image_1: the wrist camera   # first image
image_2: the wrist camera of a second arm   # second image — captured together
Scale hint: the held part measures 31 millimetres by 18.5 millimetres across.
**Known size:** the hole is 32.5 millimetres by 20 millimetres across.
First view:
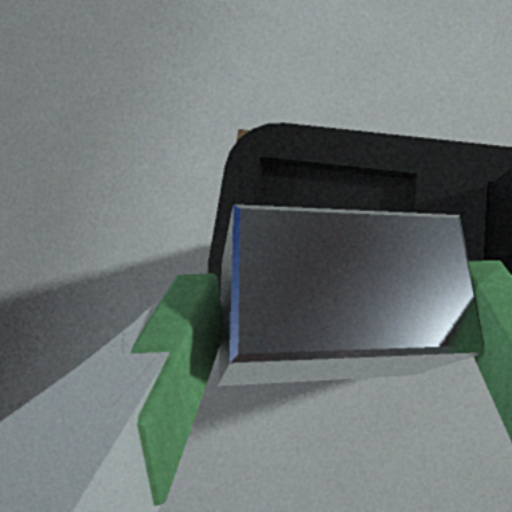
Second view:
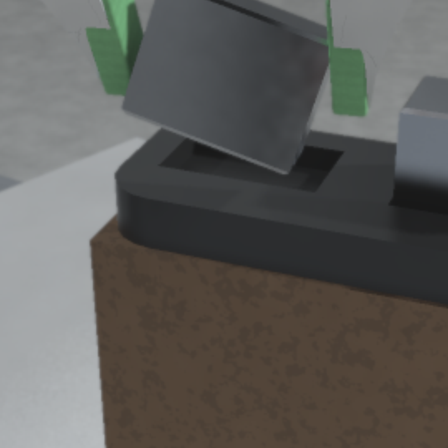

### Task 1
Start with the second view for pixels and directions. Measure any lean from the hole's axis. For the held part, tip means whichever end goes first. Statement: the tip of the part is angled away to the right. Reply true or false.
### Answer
false
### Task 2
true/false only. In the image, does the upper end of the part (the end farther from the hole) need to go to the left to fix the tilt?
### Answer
true
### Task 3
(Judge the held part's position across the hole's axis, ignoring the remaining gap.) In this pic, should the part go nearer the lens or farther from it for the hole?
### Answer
Farther
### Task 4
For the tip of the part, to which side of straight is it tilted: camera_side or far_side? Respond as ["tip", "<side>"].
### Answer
["tip", "camera_side"]
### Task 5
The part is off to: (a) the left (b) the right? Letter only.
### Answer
a
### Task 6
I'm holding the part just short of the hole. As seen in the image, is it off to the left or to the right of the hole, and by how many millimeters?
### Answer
To the left, 7 mm
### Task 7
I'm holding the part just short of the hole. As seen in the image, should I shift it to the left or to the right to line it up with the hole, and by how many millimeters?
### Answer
To the right, 7 mm
